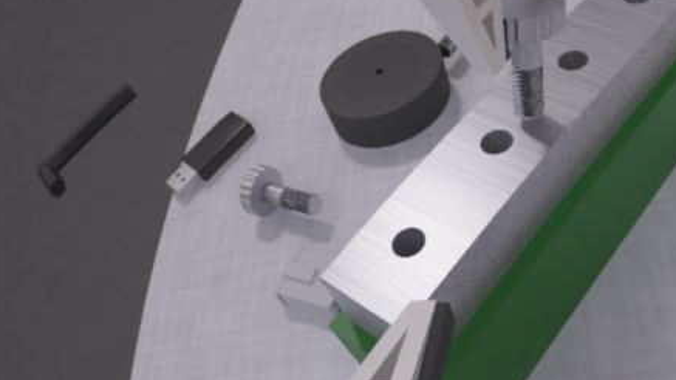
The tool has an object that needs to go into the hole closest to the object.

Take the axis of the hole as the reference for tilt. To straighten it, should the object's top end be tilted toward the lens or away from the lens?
Toward the lens, 9.0 degrees.
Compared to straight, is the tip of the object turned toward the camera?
Yes
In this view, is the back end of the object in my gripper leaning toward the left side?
No
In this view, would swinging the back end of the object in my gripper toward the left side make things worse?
No
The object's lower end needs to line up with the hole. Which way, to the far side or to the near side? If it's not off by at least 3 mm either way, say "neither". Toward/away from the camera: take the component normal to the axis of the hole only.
Near side
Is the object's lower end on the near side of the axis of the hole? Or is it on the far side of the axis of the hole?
Far side
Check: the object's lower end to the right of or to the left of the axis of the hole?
Right
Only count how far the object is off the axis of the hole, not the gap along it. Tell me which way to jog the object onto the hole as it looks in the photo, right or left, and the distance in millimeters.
Left, 9.8 millimeters
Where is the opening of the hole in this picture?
[496, 141]
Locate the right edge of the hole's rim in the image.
[513, 137]
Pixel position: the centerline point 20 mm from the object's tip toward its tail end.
[526, 42]
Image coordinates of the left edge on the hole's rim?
[479, 146]
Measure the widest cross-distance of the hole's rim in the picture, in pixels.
34
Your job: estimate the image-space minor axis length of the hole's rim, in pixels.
24
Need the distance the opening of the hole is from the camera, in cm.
17.9 cm
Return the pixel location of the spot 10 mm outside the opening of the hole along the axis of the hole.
[489, 113]
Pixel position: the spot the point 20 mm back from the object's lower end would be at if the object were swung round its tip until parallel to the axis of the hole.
[517, 51]
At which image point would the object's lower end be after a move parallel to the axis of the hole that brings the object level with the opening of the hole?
[530, 118]
